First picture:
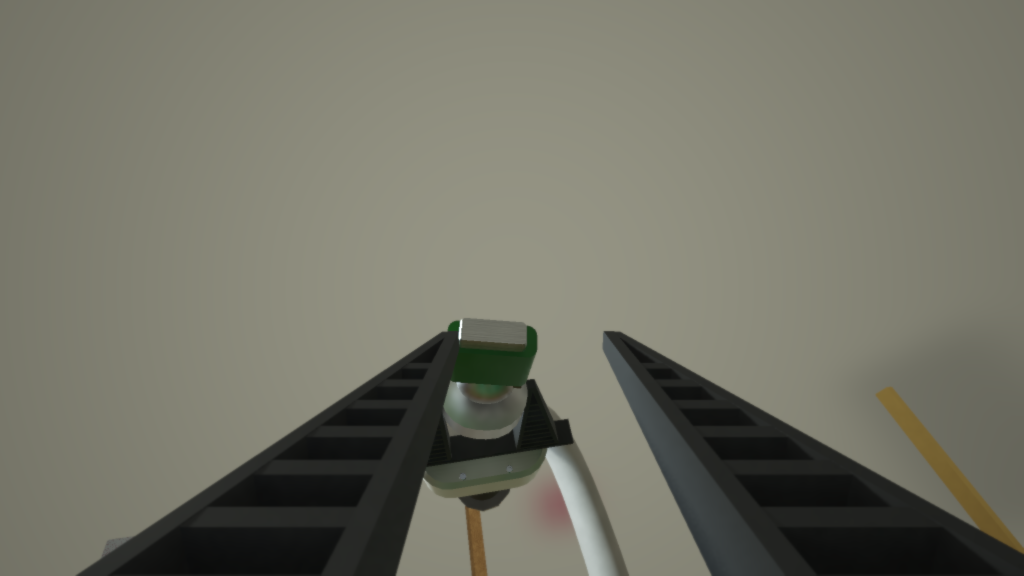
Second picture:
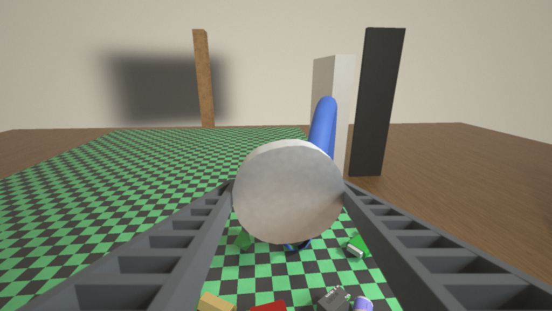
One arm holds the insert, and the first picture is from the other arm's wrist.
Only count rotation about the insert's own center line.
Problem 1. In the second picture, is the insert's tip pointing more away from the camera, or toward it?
away

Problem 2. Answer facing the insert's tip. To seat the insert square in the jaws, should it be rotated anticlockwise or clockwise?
anticlockwise
